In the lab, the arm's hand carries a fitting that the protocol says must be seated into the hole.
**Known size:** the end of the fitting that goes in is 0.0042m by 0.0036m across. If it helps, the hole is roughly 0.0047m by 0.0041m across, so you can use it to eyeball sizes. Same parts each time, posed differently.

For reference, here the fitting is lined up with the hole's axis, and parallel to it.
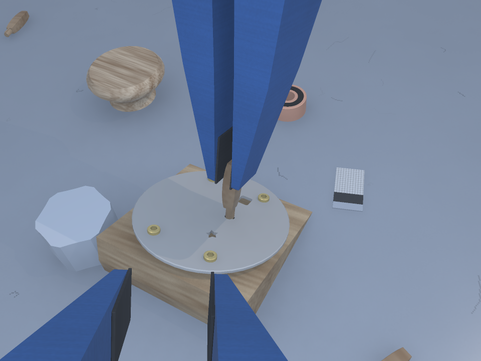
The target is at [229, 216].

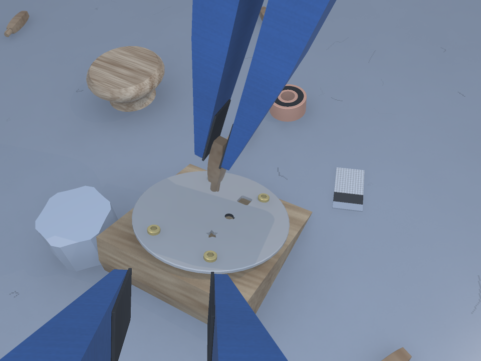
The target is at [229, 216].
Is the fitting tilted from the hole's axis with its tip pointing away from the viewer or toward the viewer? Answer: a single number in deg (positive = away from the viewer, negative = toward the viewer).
11

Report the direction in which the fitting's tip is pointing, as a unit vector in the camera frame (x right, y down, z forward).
[-0.14, 0.69, 0.71]

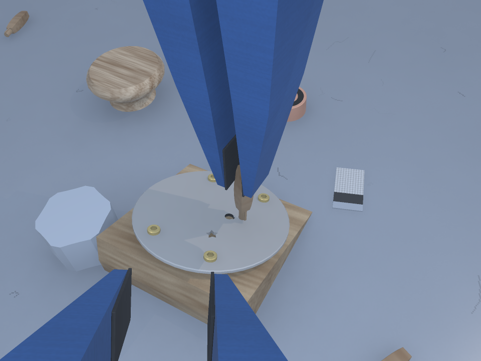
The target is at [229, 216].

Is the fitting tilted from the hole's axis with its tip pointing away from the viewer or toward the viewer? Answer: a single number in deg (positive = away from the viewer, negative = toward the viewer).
5

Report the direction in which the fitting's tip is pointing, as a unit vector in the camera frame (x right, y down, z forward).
[-0.03, 0.77, 0.63]

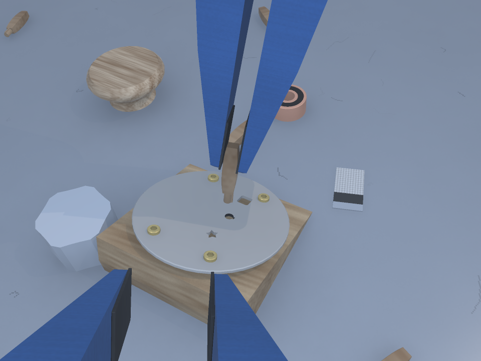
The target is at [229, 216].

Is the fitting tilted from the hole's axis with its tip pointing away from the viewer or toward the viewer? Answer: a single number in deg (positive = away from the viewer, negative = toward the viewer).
-1

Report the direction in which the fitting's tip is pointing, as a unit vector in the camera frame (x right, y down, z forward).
[-0.09, 0.83, 0.56]

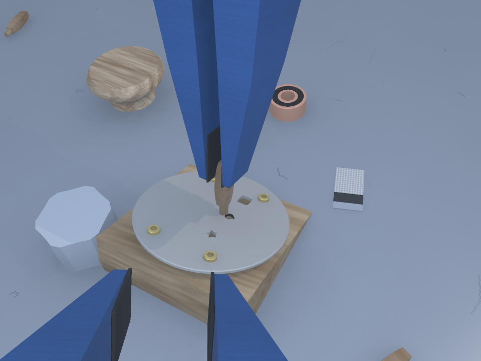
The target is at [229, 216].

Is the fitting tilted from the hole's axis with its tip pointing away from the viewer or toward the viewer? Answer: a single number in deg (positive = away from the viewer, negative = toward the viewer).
3

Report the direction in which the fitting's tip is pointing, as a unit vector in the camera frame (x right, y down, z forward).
[-0.06, 0.79, 0.62]

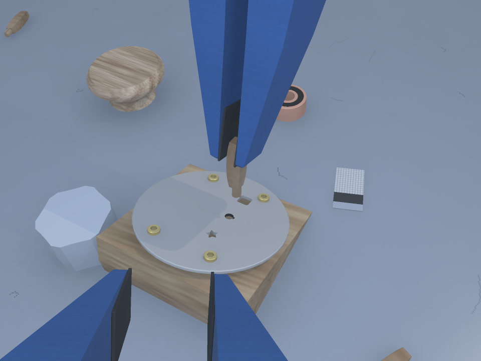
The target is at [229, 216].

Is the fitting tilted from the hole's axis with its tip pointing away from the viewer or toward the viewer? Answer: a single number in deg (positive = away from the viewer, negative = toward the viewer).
6

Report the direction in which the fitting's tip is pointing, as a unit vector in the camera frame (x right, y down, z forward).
[-0.02, 0.76, 0.65]

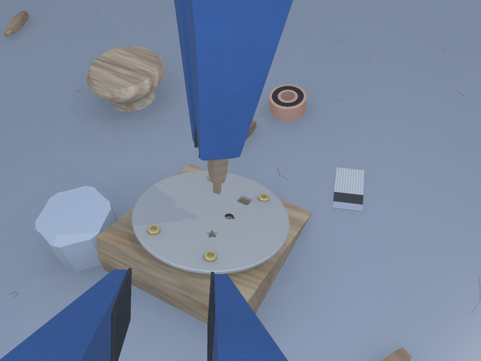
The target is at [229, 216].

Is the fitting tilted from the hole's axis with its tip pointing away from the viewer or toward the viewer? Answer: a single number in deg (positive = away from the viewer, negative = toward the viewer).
5

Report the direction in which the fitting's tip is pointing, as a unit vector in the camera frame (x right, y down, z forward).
[-0.04, 0.76, 0.65]
